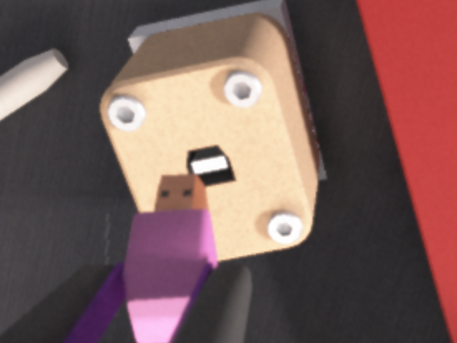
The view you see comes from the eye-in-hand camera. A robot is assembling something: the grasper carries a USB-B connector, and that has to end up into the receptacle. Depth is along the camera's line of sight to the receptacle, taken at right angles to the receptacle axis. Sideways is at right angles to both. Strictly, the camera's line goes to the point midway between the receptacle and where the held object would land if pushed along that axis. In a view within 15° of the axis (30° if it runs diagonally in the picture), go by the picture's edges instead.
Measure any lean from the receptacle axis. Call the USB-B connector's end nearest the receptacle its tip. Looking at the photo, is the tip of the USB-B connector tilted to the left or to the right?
To the left.

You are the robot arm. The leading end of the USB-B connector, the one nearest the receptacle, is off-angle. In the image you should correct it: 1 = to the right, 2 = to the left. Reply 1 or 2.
1

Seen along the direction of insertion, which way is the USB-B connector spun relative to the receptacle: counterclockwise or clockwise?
It's spun clockwise.

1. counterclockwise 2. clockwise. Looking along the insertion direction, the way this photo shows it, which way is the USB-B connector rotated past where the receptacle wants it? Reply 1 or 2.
2

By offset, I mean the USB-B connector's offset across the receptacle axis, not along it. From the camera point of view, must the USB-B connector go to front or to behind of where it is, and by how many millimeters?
To behind, 5 mm

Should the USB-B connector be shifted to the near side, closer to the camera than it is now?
No

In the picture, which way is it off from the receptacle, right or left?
left

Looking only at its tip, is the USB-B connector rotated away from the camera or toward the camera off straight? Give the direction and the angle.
Toward the camera, 7.1°

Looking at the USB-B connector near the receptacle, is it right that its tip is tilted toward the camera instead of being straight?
Yes
